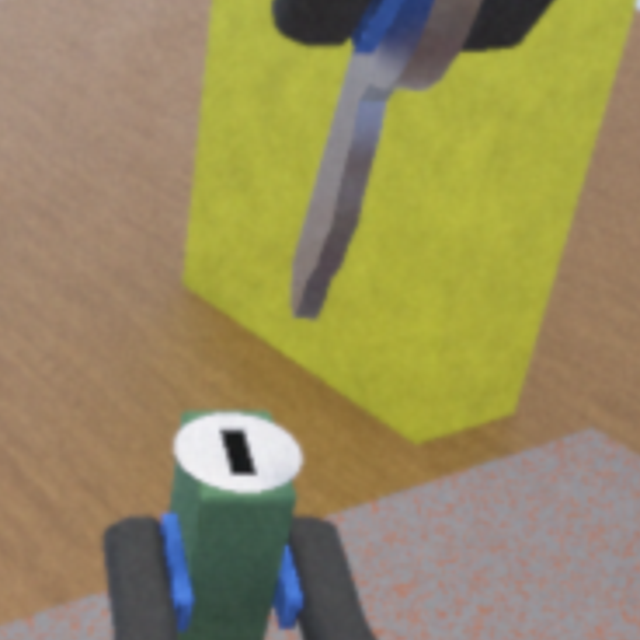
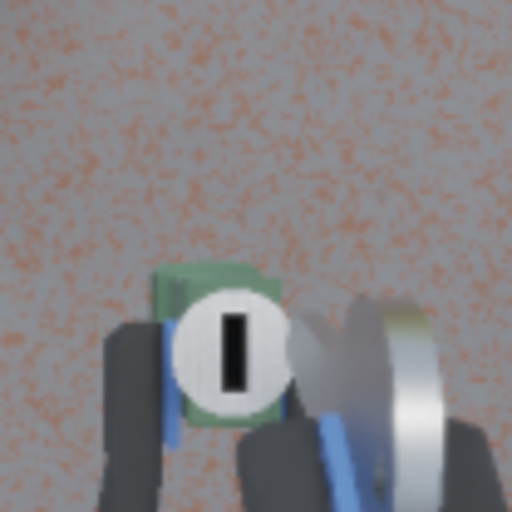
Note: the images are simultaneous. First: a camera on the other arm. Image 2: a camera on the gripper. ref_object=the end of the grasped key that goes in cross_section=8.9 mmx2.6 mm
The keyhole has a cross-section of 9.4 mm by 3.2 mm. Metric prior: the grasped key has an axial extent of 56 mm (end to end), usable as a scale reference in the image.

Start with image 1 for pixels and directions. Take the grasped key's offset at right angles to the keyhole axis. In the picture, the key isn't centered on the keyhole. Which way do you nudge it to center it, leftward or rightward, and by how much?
Leftward, 4.3 mm
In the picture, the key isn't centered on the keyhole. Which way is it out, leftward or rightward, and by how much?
Rightward, 4.3 mm
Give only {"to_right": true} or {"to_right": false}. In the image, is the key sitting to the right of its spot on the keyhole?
{"to_right": true}
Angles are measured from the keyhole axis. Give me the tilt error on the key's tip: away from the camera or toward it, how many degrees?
Away from the camera, 8°
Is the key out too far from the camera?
Yes
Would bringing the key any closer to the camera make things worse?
No
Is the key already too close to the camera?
No
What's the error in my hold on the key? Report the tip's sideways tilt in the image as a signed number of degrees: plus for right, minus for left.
-4°
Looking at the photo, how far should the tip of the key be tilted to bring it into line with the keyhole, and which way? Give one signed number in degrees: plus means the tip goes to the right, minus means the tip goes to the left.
4°
